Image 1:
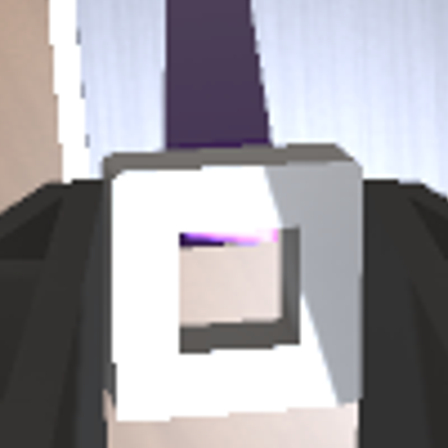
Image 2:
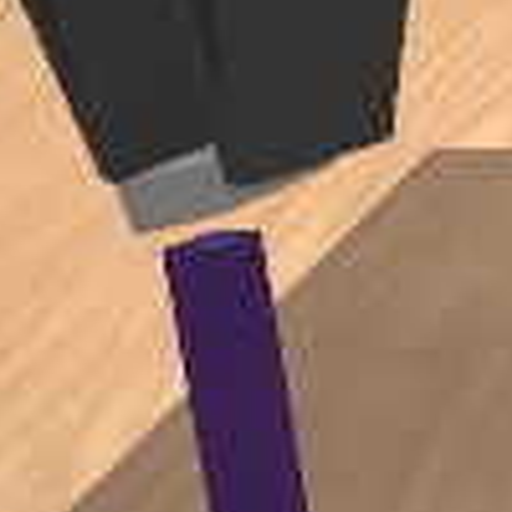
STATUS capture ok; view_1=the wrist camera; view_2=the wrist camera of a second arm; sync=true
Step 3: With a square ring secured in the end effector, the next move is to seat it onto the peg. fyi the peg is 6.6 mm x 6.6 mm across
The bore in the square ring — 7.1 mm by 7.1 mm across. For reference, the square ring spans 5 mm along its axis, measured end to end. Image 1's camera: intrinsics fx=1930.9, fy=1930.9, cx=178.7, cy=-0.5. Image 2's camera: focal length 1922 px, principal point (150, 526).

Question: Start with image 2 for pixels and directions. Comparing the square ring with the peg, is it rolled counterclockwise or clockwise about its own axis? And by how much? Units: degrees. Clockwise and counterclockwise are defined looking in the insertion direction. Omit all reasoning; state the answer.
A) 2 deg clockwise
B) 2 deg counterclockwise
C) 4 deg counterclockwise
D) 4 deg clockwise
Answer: D
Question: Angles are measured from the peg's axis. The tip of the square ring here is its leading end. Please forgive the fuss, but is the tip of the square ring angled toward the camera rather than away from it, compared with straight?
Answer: Yes
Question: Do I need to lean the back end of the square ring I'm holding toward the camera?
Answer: Yes.
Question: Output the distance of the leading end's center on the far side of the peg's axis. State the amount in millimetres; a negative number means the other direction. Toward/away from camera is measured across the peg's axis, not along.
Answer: 2.2
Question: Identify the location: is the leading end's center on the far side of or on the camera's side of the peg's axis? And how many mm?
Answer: 2.2 mm to the far side
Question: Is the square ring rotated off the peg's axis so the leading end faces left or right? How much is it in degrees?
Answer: 10 deg right
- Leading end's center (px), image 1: (221, 265)
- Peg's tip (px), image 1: (220, 193)
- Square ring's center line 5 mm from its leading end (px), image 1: (240, 290)
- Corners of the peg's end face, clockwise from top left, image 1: (162, 145), (271, 138), (278, 241), (170, 248)
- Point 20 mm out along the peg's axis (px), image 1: (229, 323)
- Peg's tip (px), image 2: (211, 240)
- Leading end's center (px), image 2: (234, 200)
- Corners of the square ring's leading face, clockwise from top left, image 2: (131, 237), (243, 187), (340, 162), (224, 214)
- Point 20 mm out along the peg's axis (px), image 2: (172, 18)
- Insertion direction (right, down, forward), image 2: [0.18, 0.92, 0.34]
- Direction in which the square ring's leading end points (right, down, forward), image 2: [0.35, 0.91, 0.22]
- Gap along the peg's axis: 2.8 mm
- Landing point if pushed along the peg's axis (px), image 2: (239, 230)
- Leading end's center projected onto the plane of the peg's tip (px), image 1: (220, 248)
